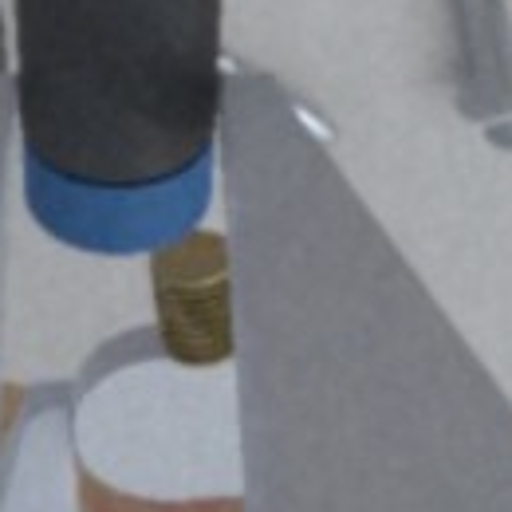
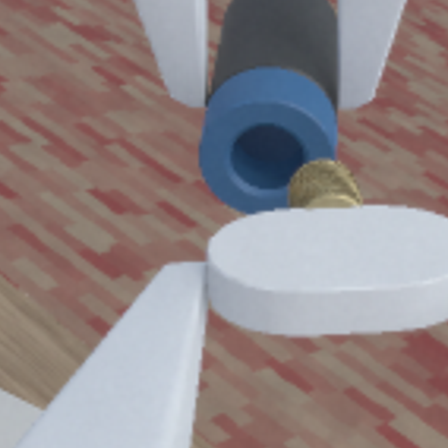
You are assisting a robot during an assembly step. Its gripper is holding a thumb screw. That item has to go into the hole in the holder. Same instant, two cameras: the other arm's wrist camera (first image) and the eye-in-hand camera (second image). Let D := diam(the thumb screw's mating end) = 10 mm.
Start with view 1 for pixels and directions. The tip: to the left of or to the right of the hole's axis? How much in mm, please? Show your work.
Tip at (192, 254), hole at (118, 188)
Gap along the axis ≈ 9.4 mm
Pushed straight in, it lands at (195, 194)
Its miss has a component of 77.4 px to the right
Scale that way ≈ 9.38 px/mm
Offset = 77.4 / 9.38 = 8.3 mm
Answer: right, 8.3 mm

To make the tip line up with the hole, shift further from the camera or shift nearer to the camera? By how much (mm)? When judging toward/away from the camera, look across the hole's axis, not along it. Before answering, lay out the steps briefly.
View 1: tip at (192, 254), hole at (118, 188)
View 2: tip at (322, 190), hole at (267, 161)
Let g be the gap along the axis, d the offset away from view 1's camera, and s the offset to the right in view 1
s ≈ 8.2 mm
In view 1 it looks 7.3 mm out along the axis: 0.71 g - 0.71 d + 0.02 s = 7.3
In view 2 it looks 3.2 mm out along the axis: 0.51 g + 0.85 d - 0.12 s = 3.2
Solving: g = 9.4 mm, d = -0.7 mm
Answer: further, 0.7 mm

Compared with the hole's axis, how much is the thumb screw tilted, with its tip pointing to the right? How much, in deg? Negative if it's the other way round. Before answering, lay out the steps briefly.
Tip at (192, 254)
30 mm back along its center line: (216, 449)
If it were straight, that would be at (185, 422)
The difference has a component of 30.5 px to the right
At about 8.27 px/mm, that's 30.5 / 8.27 = 3.7 mm
Its rear end leans asin(3.7 / 30) = 7° that way, so its tip points to the left
Answer: -7

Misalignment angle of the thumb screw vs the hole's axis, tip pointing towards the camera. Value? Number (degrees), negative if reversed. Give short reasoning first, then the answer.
Tip at (192, 254)
30 mm back along its center line: (216, 449)
If it were straight, that would be at (185, 422)
The difference has a component of 28.6 px nearer to the camera
At about 6.78 px/mm, that's 28.6 / 6.78 = 4.2 mm
Its rear end leans asin(4.2 / 30) = 8° that way, so its tip points further from the camera
Answer: -8
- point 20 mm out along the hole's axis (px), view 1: (118, 312)
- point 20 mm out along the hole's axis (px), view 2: (259, 237)
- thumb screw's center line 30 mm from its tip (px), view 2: (347, 290)
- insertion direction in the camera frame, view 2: [0.01, -0.60, 0.80]
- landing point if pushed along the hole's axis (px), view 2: (323, 156)

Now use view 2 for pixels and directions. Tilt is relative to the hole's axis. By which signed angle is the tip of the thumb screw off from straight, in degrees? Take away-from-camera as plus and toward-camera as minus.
+9°

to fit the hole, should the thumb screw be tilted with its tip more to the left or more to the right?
right

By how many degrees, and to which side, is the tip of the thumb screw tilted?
6° to the left
